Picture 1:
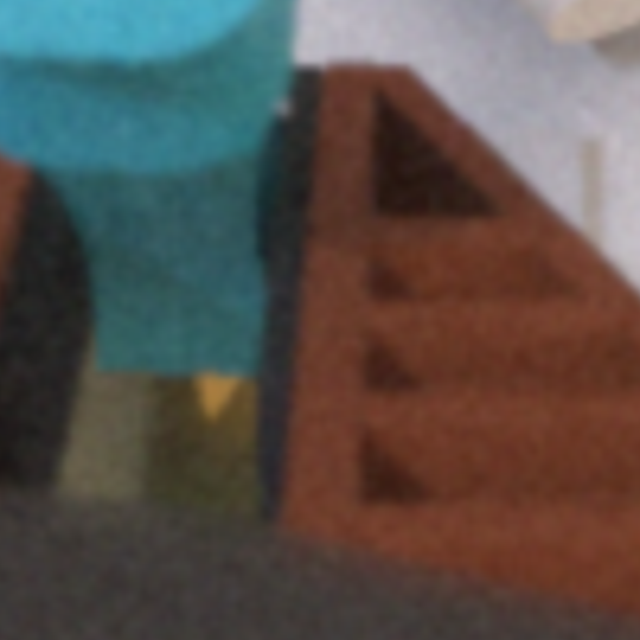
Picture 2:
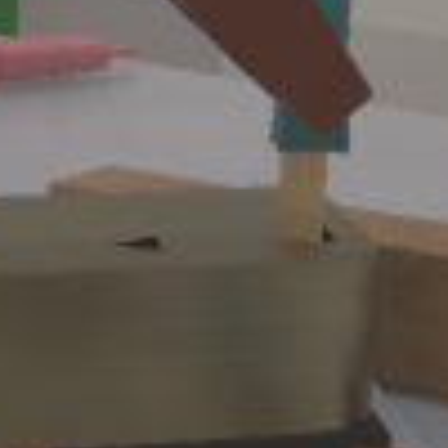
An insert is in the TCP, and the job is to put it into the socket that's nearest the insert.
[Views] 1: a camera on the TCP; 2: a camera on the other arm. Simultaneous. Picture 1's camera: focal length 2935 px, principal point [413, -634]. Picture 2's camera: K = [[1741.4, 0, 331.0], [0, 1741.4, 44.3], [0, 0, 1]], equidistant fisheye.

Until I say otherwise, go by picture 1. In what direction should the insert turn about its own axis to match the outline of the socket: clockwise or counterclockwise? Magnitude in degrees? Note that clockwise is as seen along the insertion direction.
3° counterclockwise
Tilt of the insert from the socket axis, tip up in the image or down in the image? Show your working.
Tip at [218, 340]
30 mm back along its center line: [181, 160]
If it were straight, that would be at [195, 191]
The difference has a component of 31.2 px up in the image
At about 22.43 px/mm, that's 31.2 / 22.43 = 1.4 mm
Its upper end leans asin(1.4 / 30) = 3° that way, so its tip points down in the image
=> down
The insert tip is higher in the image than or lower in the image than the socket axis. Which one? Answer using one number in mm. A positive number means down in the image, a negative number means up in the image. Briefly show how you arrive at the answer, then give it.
Tip at [218, 340], socket at [195, 297]
Gap along the axis ≈ 0.3 mm
Pushed straight in, it lands at [218, 342]
Its miss has a component of 44.8 px down in the image
Scale that way ≈ 19.14 px/mm
Offset = 44.8 / 19.14 = 2.3 mm
=> 2.3
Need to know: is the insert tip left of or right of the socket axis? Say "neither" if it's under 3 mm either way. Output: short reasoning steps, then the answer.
Tip at [218, 340], socket at [195, 297]
Gap along the axis ≈ 0.3 mm
Pushed straight in, it lands at [218, 342]
Its miss has a component of 25.0 px right
Scale that way ≈ 18.66 px/mm
Offset = 25.0 / 18.66 = 1.3 mm
=> neither
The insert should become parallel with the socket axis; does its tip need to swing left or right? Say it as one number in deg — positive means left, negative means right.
1
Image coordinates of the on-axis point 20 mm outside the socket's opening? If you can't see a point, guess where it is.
[178, 199]
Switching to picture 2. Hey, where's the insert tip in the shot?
[303, 237]
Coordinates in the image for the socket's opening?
[316, 236]
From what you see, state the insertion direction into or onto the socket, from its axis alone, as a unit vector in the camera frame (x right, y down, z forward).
[-0.02, 0.99, 0.16]
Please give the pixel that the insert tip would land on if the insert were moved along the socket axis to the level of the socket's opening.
[303, 239]
